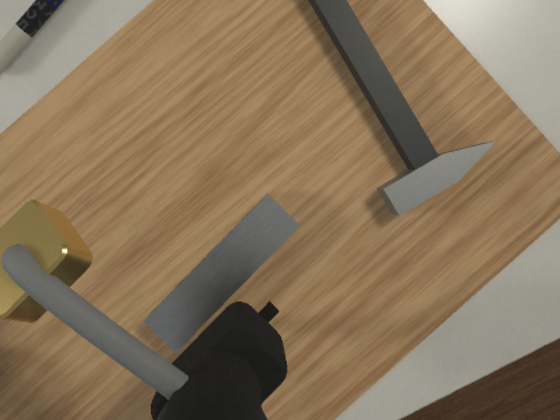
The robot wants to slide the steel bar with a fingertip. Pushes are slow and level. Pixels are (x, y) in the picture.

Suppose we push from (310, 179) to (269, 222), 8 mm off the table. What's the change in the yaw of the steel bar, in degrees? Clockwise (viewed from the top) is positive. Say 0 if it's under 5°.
0
